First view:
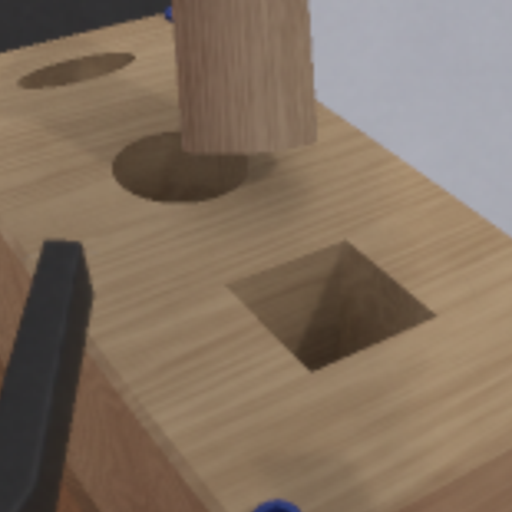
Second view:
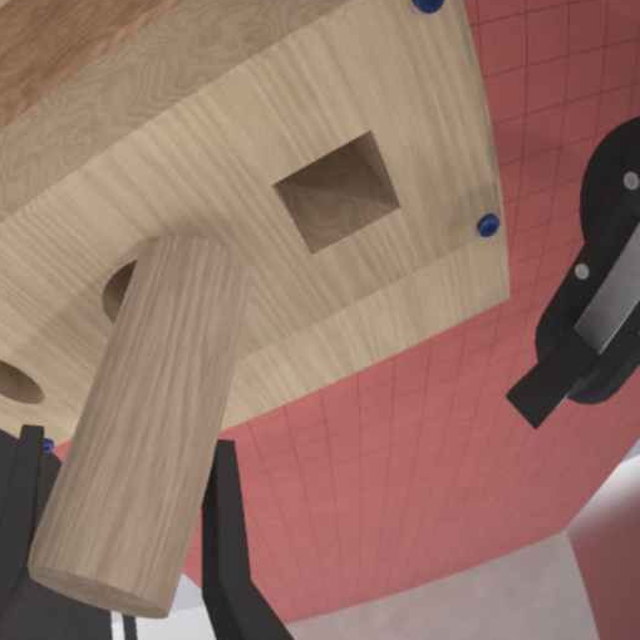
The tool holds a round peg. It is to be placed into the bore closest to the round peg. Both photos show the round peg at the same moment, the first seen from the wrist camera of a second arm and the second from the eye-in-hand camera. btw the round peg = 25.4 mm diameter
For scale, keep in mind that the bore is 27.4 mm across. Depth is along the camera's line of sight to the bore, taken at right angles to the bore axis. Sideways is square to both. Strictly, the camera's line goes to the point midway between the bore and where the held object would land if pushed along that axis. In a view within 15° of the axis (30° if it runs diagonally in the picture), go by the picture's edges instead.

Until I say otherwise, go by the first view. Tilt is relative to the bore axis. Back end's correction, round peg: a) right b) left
a
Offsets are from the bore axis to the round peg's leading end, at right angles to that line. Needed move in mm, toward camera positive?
-7 mm
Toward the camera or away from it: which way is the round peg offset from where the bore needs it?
Toward
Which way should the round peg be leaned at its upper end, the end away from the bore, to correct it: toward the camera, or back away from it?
Toward the camera
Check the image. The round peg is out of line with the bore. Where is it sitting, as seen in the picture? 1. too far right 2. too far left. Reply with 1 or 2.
1
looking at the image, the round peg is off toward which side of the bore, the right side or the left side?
the right side
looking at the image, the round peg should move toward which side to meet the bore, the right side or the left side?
the left side
